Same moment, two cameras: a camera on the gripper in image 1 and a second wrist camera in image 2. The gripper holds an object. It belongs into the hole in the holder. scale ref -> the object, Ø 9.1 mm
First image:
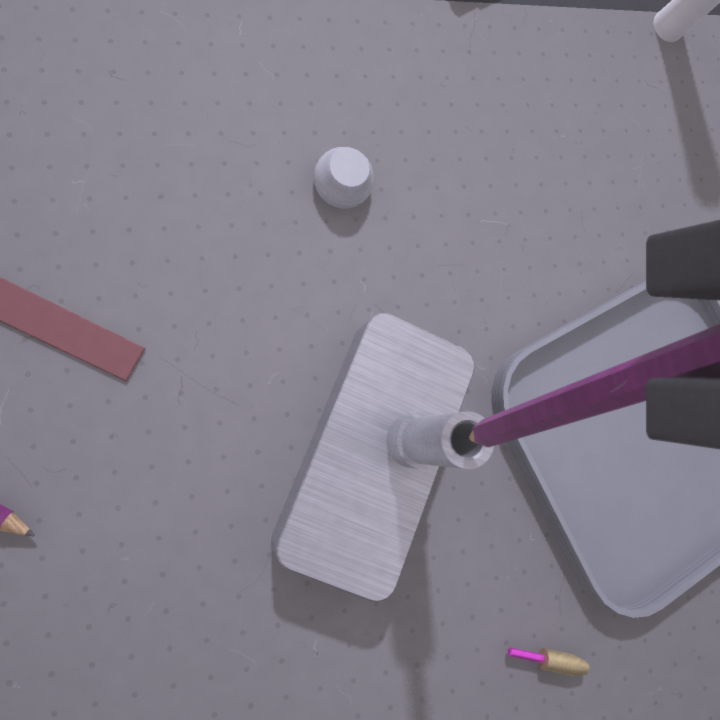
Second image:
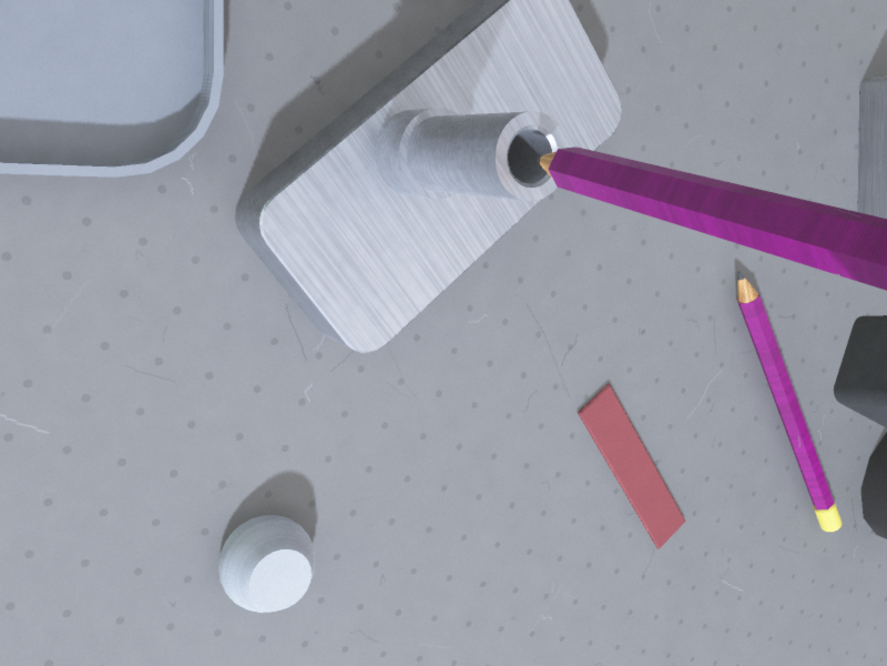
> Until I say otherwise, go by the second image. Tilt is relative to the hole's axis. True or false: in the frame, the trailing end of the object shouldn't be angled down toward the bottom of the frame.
True

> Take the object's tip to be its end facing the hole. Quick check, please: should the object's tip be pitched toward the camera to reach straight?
Yes

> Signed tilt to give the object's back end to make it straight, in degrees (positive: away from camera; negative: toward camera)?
+4°

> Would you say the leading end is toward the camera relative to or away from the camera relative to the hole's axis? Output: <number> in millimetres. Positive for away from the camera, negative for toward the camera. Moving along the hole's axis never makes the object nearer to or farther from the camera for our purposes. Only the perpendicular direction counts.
0.1

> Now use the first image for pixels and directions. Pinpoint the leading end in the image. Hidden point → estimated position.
(469, 438)

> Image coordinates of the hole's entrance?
(468, 440)

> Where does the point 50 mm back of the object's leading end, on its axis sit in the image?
(548, 411)

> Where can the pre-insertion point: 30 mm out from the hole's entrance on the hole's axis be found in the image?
(510, 439)

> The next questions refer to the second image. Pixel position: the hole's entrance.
(532, 156)

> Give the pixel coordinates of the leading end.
(538, 159)

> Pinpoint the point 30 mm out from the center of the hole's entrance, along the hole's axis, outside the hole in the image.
(621, 159)

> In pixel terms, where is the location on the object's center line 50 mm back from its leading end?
(685, 199)

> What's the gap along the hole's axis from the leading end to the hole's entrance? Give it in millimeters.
2.1 mm

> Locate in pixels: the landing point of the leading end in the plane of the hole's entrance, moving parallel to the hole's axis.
(533, 159)

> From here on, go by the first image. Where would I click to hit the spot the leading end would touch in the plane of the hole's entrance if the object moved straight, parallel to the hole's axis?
(467, 438)
